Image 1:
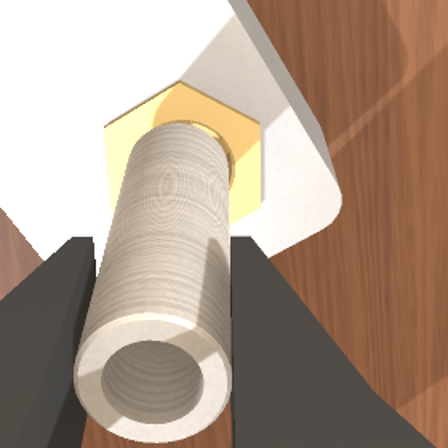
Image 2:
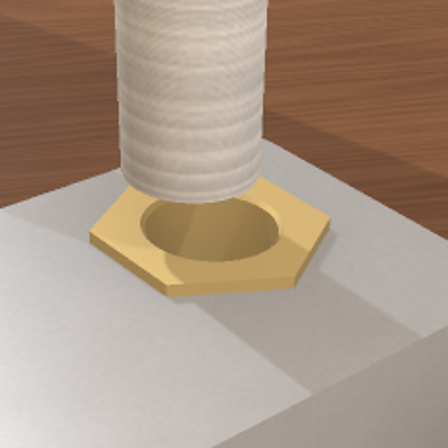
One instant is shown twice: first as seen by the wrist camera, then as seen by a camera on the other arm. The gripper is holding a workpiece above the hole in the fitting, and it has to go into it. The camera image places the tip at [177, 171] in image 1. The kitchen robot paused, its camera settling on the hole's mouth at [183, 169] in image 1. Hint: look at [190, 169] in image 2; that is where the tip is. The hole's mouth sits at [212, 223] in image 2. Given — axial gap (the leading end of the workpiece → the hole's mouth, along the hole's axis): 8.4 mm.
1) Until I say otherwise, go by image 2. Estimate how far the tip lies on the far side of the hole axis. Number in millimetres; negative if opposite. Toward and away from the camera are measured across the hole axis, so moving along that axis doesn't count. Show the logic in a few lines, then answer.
Image 2: tip at [190, 169], hole at [212, 223]
Image 1: tip at [177, 171], hole at [183, 169]
Let g be the gap along the axis, d the offset away from image 2's camera, and s the offset to the right in image 2
s ≈ -2.9 mm
In image 2 it looks 6.8 mm out along the axis: 0.87 g + 0.49 d = 6.8
In image 1 it looks -1.0 mm across the axis (right is positive): 1.0 d - 0.03 s = -1.0
Solving: g = 8.4 mm, d = -1.1 mm
Answer: -1.1
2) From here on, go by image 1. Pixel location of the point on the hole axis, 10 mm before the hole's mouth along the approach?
[181, 191]
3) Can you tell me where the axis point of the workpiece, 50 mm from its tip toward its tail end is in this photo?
[159, 326]
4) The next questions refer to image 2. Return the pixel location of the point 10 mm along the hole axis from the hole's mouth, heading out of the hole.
[213, 154]
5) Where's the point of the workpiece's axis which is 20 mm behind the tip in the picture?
[191, 11]
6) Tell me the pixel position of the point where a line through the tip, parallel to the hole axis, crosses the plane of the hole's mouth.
[190, 227]
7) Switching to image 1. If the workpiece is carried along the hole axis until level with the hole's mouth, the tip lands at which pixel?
[179, 154]
